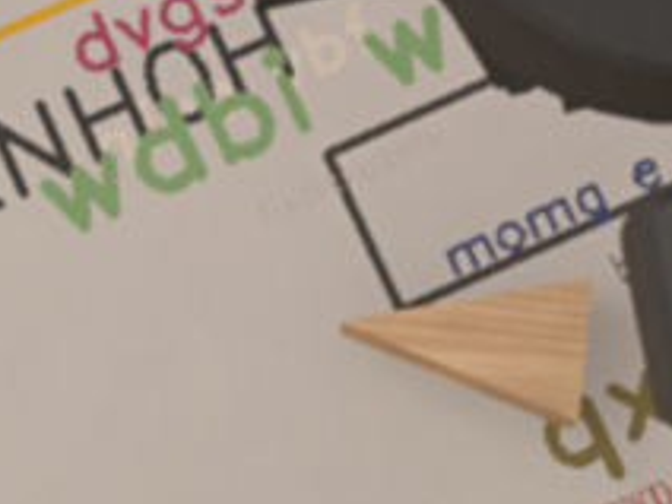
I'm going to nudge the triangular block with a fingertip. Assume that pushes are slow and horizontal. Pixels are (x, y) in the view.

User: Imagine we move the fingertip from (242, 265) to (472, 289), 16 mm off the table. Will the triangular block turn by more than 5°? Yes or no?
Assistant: No
